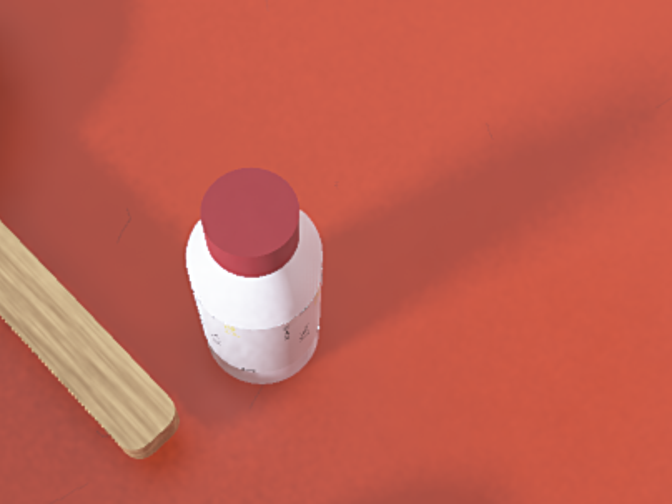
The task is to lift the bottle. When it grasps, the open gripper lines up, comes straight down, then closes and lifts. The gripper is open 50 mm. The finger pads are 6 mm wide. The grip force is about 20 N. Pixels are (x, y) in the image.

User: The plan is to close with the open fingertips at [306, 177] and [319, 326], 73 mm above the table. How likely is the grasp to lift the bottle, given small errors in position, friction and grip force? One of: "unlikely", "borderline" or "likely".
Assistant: unlikely
